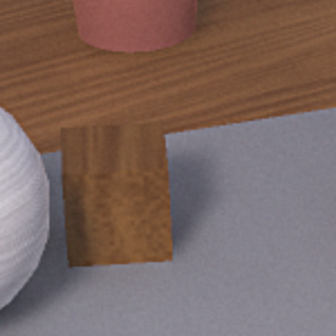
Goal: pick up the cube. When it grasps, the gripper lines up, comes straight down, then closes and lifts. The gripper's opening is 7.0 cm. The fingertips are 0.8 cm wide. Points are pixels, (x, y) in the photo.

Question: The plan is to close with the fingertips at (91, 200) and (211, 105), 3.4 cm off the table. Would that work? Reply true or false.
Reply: false
